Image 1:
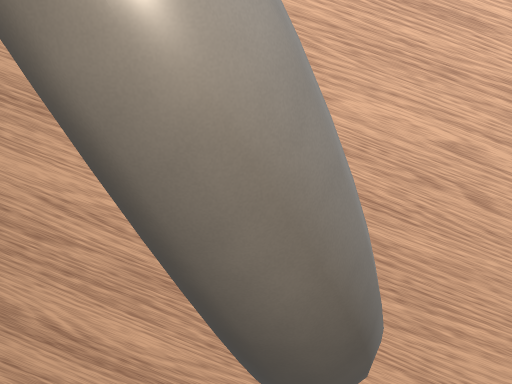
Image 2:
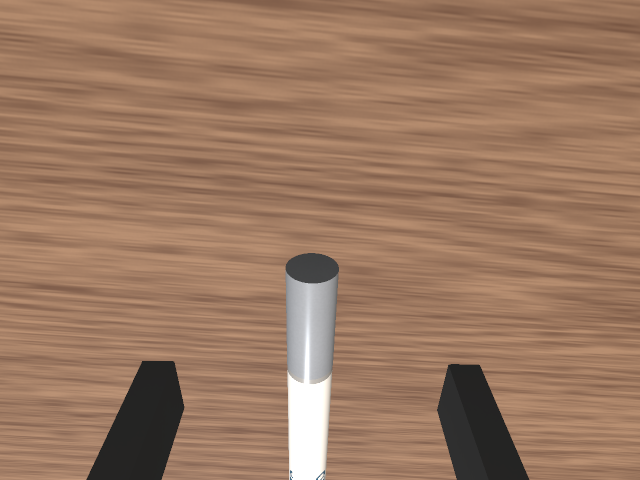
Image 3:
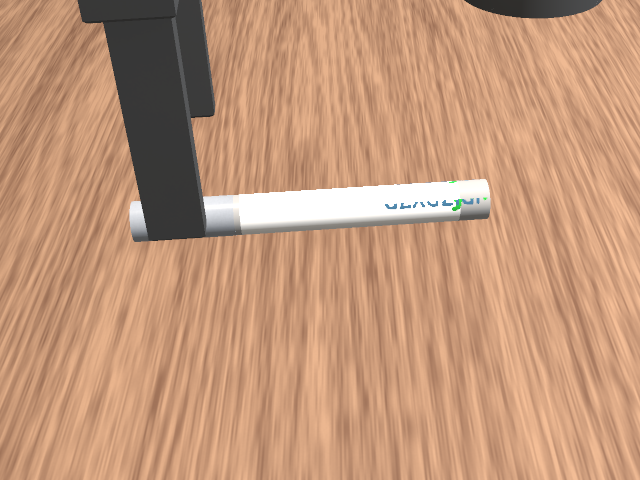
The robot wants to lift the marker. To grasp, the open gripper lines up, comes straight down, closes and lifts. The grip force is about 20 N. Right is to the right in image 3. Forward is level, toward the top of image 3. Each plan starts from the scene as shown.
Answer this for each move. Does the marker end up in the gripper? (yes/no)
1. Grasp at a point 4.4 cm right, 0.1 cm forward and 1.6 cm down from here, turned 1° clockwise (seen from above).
no
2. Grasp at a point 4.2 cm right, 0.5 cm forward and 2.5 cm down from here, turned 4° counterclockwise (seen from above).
yes
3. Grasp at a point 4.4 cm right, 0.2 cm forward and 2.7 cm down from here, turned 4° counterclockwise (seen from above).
yes
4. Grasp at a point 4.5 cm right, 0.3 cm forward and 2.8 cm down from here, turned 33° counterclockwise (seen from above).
yes
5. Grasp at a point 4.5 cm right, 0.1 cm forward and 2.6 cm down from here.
yes
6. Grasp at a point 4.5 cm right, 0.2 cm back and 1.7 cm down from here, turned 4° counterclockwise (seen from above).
no
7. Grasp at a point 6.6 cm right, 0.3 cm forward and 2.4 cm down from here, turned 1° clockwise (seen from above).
yes
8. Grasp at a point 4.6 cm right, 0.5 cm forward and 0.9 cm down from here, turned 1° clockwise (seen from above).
no
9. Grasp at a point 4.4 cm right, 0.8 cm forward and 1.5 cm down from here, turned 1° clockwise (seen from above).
no
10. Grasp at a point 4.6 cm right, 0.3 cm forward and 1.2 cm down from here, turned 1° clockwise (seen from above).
no
